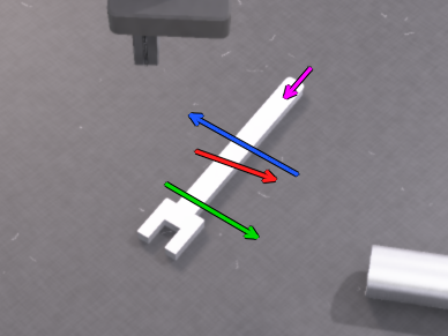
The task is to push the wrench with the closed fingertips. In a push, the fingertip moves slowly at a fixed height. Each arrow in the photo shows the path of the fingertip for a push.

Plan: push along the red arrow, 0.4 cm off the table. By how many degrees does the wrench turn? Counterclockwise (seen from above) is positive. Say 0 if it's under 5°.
-20
